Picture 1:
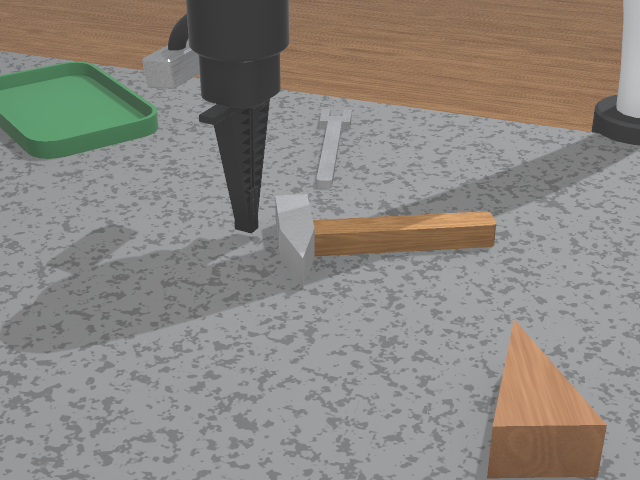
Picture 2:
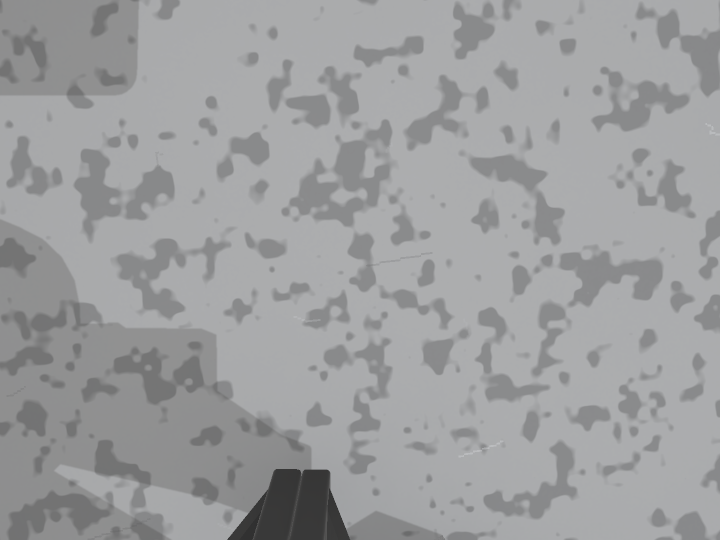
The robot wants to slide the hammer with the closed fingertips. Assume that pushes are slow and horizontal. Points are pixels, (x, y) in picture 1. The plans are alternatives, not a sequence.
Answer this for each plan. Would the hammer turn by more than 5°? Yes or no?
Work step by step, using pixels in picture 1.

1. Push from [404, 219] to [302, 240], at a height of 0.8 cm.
Center of mass: [305, 233]
Looking along the push, its line passes 0.1 cm left of the center of mass.
The fingertip meets that side 74° from head-on, so it slides along it, and the force ends up left of the center of mass.
That turns it clockwise.
Answer: Yes

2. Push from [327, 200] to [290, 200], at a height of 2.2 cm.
Center of mass: [305, 233]
Looking along the push, its line passes 4.0 cm right of the center of mass.
Pushing on the right turns it counterclockwise.
Answer: Yes

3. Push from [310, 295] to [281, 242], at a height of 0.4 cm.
Center of mass: [305, 233]
Looking along the push, its line passes 1.8 cm left of the center of mass.
Pushing on the left turns it clockwise.
Answer: Yes
